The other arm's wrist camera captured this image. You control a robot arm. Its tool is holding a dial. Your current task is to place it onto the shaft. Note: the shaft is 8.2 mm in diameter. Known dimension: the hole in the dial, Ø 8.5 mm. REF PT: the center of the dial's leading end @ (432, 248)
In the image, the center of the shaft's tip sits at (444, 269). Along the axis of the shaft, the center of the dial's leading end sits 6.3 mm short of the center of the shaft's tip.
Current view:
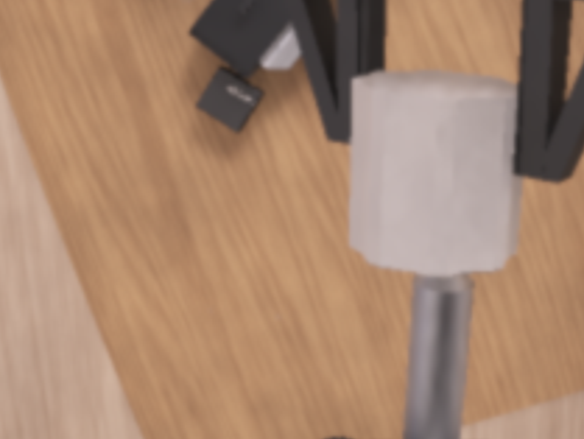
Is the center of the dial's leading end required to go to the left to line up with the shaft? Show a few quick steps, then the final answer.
Leading end at (432, 248), shaft at (444, 269)
Gap along the axis ≈ 6.3 mm
Pushed straight on, it lands at (429, 298)
Its miss has a component of 12.7 px to the left
Scale that way ≈ 8.01 px/mm
Offset = 12.7 / 8.01 = 1.6 mm
So: no

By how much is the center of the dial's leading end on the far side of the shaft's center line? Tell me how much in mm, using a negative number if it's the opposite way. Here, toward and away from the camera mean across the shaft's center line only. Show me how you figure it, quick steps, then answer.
Leading end at (432, 248), shaft at (444, 269)
Gap along the axis ≈ 6.3 mm
Pushed straight on, it lands at (429, 298)
Its miss has a component of 30.5 px nearer to the camera
Scale that way ≈ 2.82 px/mm
Offset = 30.5 / 2.82 = 10.8 mm
So: -10.8

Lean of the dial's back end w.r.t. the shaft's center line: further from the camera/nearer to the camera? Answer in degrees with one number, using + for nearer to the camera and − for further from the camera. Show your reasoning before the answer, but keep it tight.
If it were straight, the dial would be seen about 71° from end-on
It's seen about 71° from end-on
Its back end leans 71 - 71 = 0°
So: 0

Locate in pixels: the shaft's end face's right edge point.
(463, 270)

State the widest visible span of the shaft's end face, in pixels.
38

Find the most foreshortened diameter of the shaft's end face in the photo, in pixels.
13

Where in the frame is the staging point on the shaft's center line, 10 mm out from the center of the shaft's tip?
(448, 194)

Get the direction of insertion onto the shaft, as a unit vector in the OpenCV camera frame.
[0.00, 0.91, 0.41]

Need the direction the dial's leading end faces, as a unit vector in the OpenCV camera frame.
[0.00, 0.91, 0.41]
